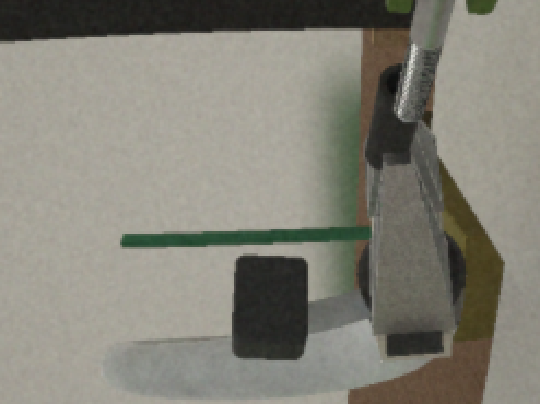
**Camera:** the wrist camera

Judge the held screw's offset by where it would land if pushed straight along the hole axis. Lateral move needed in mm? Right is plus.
-3.0 mm
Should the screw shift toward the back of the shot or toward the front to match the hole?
Toward the back
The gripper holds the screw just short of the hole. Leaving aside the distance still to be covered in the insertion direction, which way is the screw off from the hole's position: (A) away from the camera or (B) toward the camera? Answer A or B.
B
